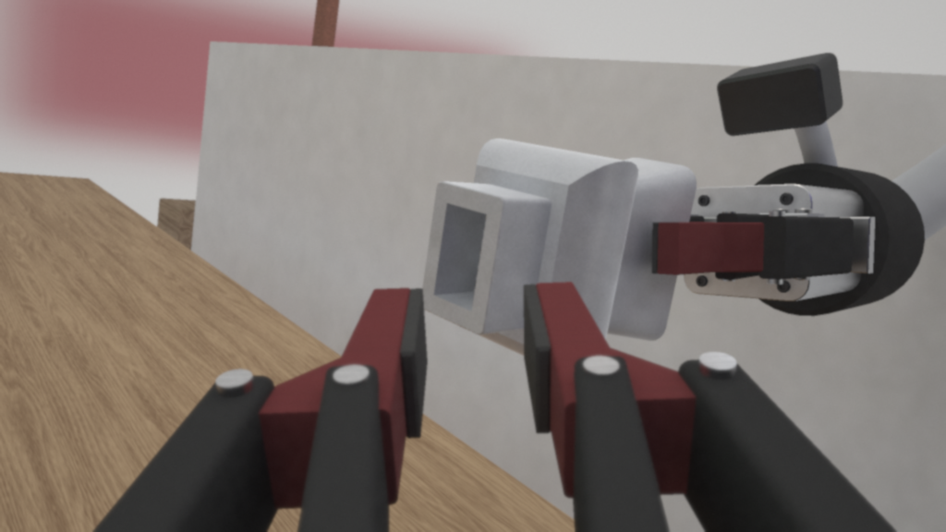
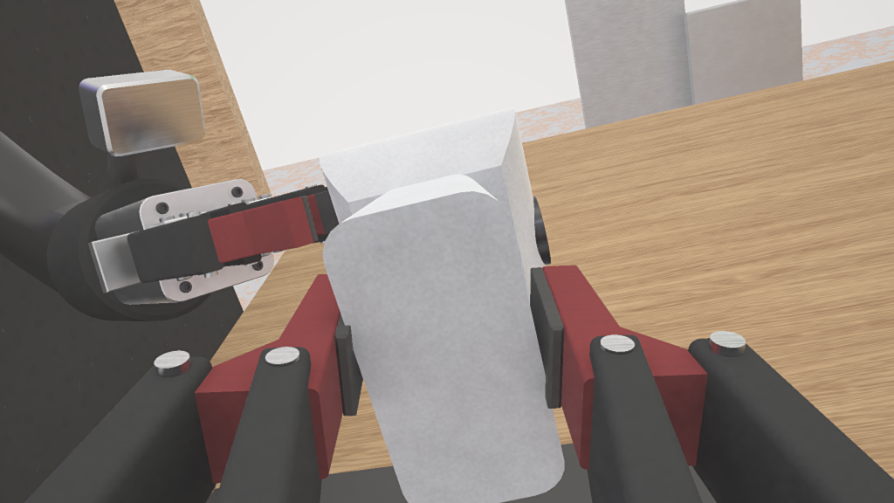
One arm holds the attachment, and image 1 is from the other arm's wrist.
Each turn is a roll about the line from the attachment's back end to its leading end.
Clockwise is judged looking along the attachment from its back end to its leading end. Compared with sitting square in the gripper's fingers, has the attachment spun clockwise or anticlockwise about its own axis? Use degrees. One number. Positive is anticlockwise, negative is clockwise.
+12

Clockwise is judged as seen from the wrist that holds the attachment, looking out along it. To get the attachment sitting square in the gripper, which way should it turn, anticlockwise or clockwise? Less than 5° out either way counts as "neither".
clockwise

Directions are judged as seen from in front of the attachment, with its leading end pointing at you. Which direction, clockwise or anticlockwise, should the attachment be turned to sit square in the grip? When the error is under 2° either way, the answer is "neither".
anticlockwise

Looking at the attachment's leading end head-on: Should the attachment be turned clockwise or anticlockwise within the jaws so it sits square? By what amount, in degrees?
anticlockwise, 12°
